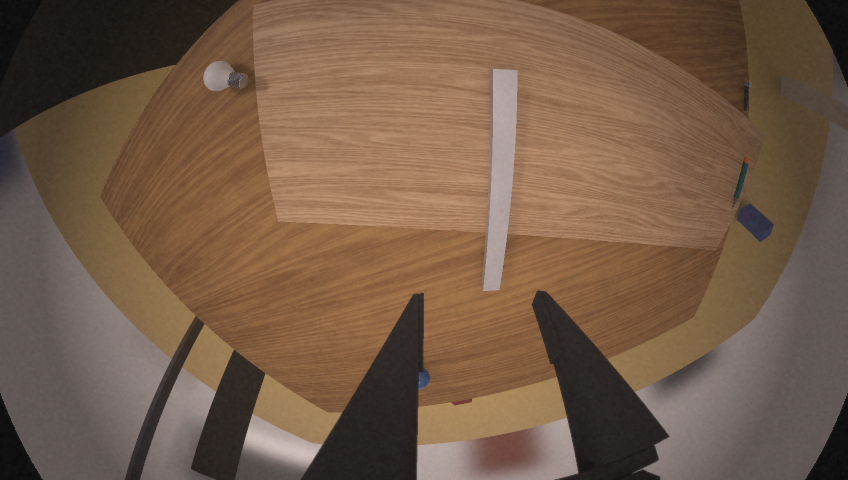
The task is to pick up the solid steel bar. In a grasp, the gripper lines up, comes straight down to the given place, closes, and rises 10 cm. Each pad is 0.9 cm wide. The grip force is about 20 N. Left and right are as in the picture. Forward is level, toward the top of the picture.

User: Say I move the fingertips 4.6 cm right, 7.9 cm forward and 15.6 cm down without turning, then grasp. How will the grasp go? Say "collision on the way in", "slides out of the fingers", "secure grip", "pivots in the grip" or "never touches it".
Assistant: pivots in the grip

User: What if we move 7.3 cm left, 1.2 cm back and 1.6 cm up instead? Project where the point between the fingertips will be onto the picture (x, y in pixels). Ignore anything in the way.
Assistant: [305, 341]

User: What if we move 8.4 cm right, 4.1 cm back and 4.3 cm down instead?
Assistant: [580, 287]

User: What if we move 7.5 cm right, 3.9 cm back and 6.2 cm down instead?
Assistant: [561, 267]

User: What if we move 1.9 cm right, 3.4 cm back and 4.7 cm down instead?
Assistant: [492, 278]

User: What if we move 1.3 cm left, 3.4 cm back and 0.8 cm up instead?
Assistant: [445, 357]

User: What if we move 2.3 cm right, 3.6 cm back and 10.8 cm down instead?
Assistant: [483, 226]

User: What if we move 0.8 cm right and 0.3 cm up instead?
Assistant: [500, 303]

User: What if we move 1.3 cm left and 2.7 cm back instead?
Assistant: [445, 336]
